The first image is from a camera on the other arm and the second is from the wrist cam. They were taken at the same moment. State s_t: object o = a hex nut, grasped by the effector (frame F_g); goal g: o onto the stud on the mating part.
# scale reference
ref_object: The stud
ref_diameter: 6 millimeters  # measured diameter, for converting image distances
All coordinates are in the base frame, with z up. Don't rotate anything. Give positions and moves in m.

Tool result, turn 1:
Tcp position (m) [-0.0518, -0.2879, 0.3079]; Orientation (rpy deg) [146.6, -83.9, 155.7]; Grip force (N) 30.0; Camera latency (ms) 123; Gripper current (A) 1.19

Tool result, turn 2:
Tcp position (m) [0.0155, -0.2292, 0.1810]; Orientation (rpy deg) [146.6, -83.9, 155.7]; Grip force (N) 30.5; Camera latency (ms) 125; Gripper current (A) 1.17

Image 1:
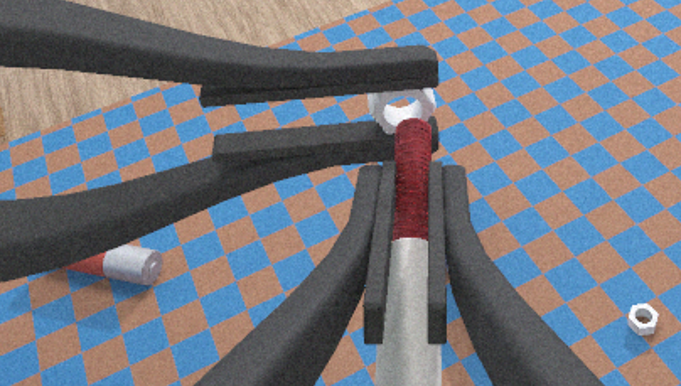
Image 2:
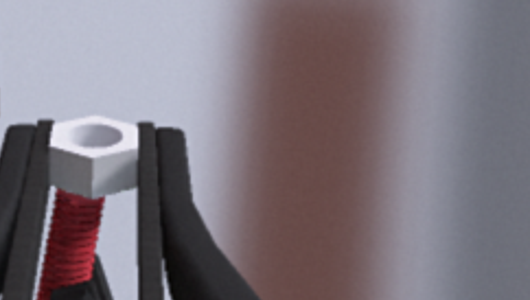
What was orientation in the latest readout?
[146.6, -83.9, 155.7]
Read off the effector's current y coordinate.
-0.2292
